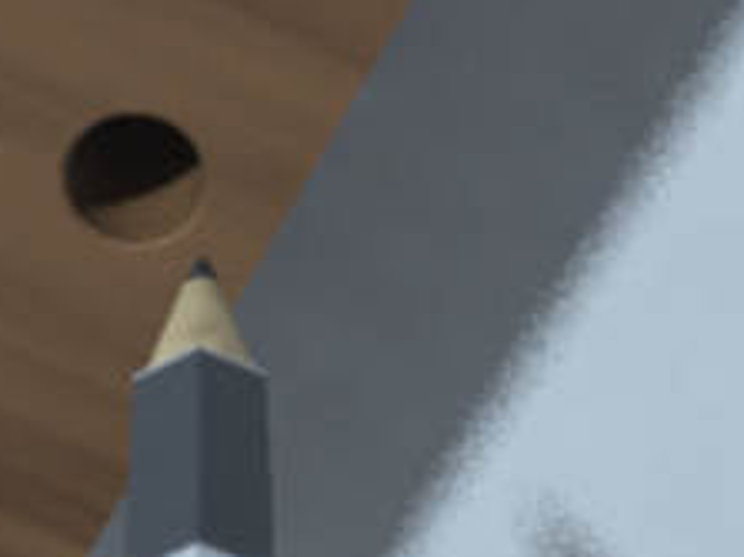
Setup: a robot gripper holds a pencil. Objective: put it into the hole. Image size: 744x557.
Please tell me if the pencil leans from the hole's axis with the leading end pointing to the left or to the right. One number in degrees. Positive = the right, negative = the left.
-1.1
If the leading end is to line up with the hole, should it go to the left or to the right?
left
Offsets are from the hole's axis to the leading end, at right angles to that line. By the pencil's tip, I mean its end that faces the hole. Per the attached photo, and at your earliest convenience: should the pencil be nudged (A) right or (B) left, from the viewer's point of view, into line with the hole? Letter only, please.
B
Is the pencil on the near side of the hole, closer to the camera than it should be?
Yes
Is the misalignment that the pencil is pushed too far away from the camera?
No
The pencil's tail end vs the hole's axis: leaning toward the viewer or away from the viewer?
away
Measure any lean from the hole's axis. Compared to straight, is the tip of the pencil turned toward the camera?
Yes
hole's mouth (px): [135, 181]
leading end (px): [202, 261]
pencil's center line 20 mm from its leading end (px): [201, 463]
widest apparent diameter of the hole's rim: 139 px
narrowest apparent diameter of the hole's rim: 128 px
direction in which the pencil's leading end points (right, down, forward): [0.01, -0.51, 0.86]
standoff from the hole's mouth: 20 mm
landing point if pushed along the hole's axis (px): [204, 153]
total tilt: 12.0°
